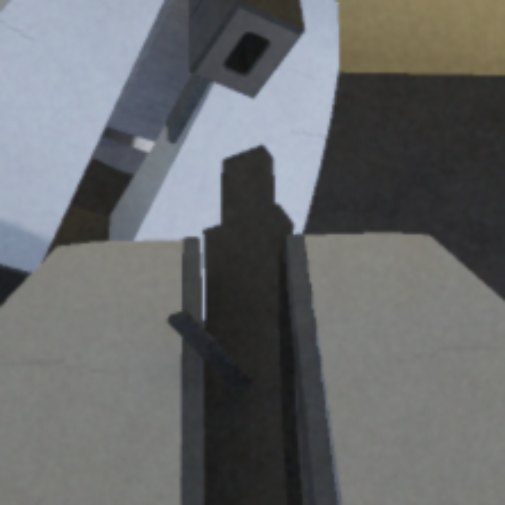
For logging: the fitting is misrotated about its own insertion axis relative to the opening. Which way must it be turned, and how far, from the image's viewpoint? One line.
counterclockwise 32 degrees
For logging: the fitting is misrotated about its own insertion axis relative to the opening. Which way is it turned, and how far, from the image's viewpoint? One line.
clockwise 32 degrees
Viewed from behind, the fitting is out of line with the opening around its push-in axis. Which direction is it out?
Clockwise
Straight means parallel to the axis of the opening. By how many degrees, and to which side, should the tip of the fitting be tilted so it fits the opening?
2° to the left
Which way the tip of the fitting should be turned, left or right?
It should be turned to the left.
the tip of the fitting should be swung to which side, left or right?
left
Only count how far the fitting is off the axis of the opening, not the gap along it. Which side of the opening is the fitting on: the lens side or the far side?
the far side
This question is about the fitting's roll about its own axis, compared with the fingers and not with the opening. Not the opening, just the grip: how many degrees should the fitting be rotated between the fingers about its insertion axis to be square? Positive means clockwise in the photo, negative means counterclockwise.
28°
